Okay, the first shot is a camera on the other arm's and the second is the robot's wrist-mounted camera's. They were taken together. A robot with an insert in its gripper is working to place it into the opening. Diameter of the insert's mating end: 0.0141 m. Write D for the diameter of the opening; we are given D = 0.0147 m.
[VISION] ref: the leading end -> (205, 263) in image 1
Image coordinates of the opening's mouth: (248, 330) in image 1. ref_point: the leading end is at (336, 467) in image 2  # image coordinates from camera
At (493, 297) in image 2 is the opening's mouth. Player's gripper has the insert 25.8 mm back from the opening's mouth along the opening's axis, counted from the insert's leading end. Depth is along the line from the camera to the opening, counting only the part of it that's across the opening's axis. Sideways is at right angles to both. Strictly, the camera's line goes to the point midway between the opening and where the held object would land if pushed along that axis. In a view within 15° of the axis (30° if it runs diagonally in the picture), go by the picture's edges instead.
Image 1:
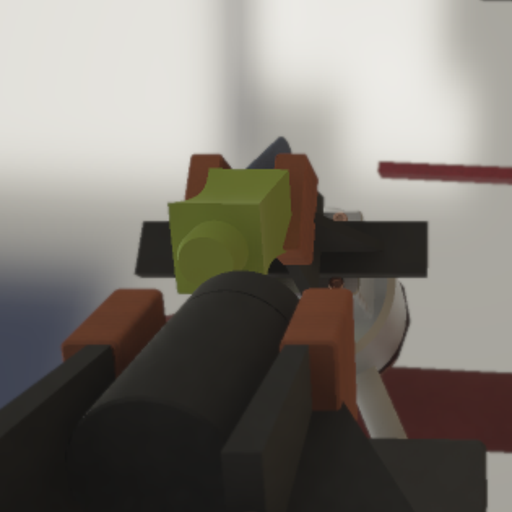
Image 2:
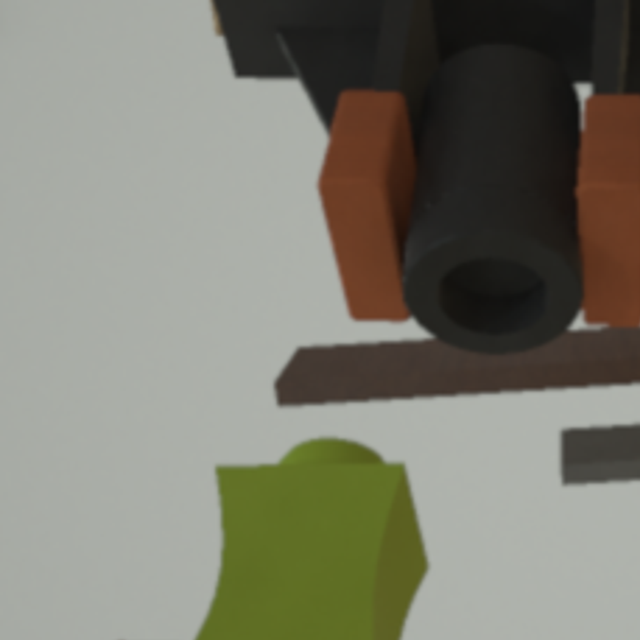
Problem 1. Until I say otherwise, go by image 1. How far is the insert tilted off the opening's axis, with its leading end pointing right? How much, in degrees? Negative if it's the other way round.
1

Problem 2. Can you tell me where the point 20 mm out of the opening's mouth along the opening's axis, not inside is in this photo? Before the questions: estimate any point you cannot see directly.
(279, 282)

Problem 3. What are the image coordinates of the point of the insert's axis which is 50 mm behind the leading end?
(270, 188)

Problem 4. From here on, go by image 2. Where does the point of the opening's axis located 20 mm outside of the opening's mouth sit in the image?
(487, 419)

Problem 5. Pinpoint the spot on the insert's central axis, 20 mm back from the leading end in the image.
(312, 619)

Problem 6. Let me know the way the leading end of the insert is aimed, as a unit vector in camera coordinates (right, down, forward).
[-0.01, -0.78, 0.63]

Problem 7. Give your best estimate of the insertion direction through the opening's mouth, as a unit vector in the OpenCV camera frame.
[-0.03, -0.77, 0.64]

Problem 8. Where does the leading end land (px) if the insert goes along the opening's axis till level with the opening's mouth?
(359, 307)

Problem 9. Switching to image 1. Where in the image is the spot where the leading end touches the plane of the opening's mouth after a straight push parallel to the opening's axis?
(152, 321)

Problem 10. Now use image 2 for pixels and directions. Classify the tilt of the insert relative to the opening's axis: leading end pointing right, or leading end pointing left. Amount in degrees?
right, 1°
